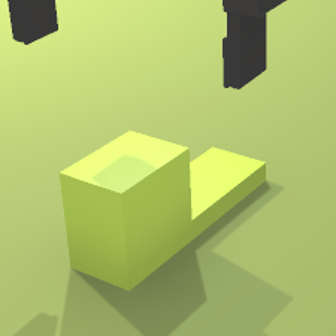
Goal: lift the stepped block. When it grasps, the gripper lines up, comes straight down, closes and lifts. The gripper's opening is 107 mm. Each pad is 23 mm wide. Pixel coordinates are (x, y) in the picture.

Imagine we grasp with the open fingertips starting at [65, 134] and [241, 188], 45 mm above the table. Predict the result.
It's held firmly, and lifts cleanly.
